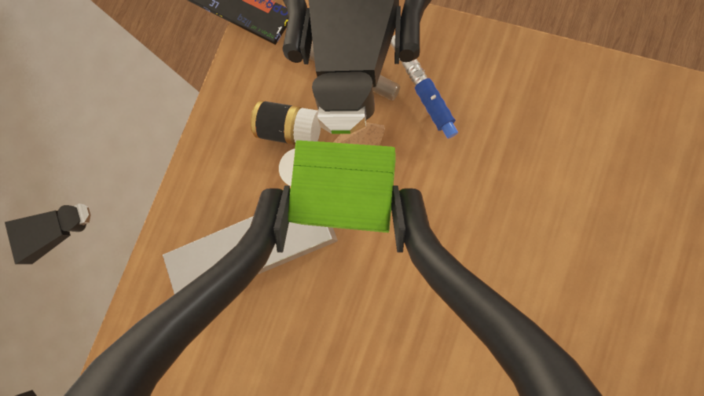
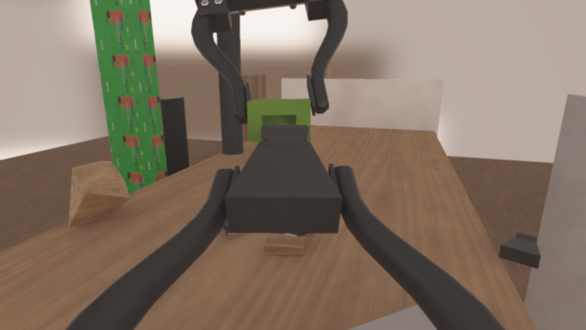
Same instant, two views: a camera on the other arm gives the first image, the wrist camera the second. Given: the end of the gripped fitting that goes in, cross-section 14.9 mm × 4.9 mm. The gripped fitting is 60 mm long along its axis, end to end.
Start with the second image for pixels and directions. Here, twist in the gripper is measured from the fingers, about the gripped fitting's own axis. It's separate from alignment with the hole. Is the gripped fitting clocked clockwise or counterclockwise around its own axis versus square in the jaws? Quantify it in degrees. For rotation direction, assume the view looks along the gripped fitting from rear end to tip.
2.0° clockwise
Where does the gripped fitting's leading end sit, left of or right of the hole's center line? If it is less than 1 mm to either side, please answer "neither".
Right
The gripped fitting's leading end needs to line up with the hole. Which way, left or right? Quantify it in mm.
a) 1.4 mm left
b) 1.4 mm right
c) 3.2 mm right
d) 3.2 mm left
d
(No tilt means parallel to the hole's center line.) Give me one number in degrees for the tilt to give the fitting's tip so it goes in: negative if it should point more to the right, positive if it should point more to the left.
-3.4°
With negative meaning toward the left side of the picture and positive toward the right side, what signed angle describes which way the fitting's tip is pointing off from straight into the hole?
-3.4°
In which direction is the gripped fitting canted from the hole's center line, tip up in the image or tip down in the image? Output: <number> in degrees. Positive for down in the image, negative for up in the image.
-20.5
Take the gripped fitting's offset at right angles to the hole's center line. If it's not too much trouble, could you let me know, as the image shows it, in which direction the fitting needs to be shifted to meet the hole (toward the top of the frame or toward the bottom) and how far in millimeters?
Toward the top of the frame, 1.4 mm
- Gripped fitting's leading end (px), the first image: (340, 132)
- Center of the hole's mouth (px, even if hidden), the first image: (348, 150)
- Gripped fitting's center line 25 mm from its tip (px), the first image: (347, 72)
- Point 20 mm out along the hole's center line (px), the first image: (354, 88)
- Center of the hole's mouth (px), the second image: (279, 121)
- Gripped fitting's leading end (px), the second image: (285, 126)
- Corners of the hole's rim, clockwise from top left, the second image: (262, 115), (295, 115), (296, 127), (262, 127)
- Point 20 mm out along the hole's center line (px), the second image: (274, 126)
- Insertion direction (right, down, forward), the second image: [0.05, -0.21, 0.98]
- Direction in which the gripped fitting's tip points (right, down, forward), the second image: [-0.01, -0.54, 0.84]
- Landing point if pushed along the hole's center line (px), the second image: (286, 124)
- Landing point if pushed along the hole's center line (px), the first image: (338, 151)
